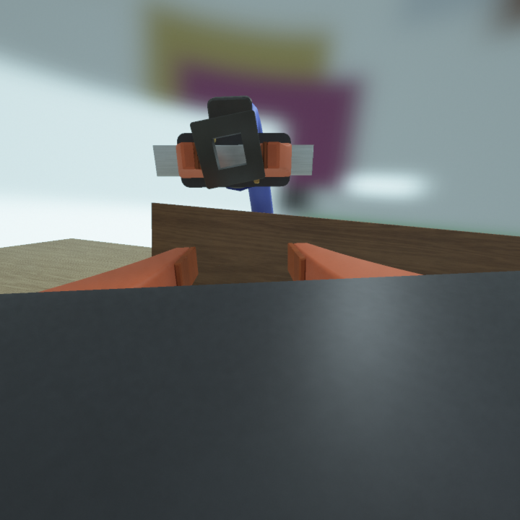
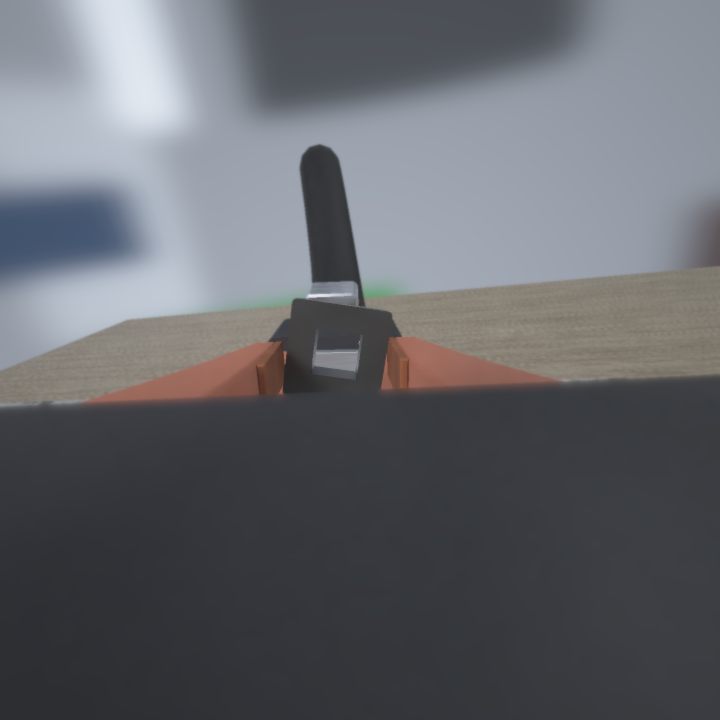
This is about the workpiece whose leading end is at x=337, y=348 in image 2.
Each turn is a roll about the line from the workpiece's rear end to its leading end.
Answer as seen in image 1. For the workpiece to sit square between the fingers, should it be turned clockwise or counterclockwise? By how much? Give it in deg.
Clockwise, 10°

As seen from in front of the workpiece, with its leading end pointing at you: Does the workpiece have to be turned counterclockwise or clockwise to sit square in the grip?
Clockwise
